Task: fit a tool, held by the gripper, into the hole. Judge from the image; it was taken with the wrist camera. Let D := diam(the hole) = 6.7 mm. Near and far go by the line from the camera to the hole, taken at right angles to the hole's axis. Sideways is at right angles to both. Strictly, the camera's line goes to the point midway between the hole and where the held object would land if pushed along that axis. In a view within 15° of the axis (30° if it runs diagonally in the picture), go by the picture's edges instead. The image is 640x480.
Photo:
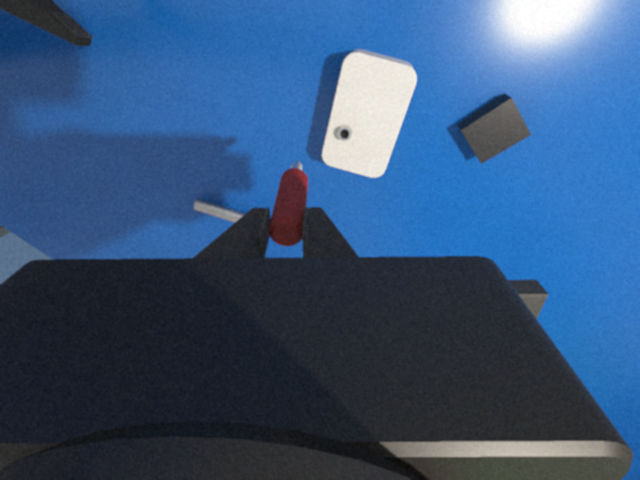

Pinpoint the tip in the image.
[297, 161]
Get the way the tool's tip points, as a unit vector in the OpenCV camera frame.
[0.00, -0.54, 0.84]
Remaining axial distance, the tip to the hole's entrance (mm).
74.1 mm
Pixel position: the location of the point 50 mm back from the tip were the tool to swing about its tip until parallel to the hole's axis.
[271, 201]
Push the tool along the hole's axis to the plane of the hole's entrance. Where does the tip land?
[320, 126]
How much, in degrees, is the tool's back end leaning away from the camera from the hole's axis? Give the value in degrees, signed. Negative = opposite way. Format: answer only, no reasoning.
-4
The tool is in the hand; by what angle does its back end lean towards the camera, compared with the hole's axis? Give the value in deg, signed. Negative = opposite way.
4
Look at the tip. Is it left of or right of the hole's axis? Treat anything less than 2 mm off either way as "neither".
left
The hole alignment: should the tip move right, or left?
right
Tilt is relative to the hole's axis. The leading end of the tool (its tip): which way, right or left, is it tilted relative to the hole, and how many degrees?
Left, 8°
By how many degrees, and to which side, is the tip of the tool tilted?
8° to the left
